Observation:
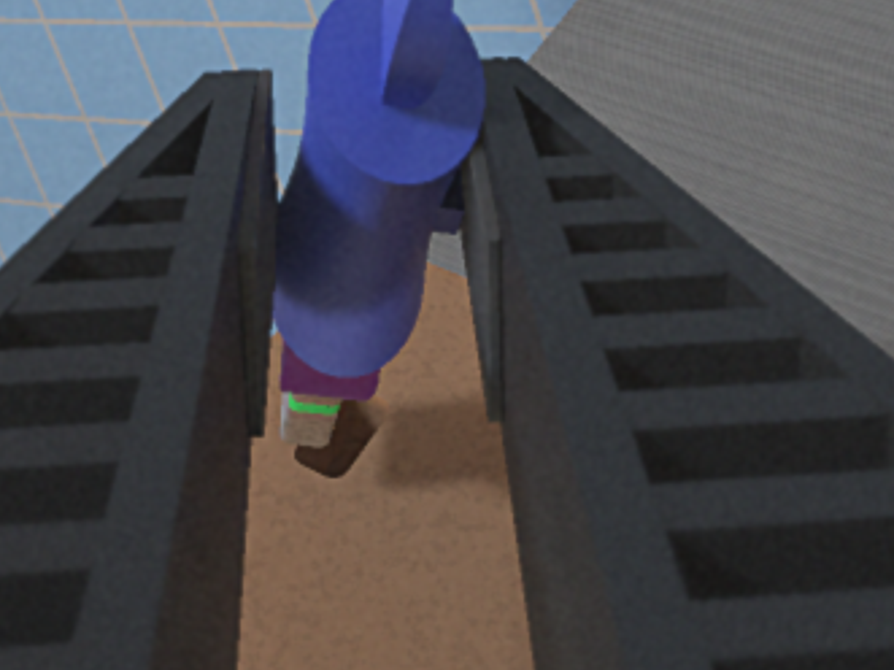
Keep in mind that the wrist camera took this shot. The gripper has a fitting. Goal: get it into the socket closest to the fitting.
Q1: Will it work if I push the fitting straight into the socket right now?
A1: No. Swing the fitting's rear end 12° left and 8° away from the camera, pivoting on its tip. Turn it 31° clockwise, as seen from its rear end. Shift the fitting 3 mm right and 3 mm away from the camera. Then slide it straight in.
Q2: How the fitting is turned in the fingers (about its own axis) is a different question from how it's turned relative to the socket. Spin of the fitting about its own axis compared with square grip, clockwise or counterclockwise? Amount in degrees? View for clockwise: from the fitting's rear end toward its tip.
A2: clockwise, 2°
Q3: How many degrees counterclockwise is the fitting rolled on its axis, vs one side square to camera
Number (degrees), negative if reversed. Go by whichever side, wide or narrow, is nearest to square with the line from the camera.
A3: 11
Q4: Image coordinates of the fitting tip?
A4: (305, 402)
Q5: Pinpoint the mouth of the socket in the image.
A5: (342, 430)
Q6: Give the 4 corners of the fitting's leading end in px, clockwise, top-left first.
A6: (283, 357), (331, 362), (328, 450), (278, 445)
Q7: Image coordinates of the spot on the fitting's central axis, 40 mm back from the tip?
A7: (413, 14)
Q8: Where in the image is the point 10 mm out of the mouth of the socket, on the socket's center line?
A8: (338, 339)
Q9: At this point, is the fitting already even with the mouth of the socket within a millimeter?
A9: no
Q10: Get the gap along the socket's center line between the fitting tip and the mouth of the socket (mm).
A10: 7 mm
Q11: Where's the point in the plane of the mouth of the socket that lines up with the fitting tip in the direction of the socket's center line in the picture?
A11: (309, 469)
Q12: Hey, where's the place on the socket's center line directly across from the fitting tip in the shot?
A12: (339, 365)
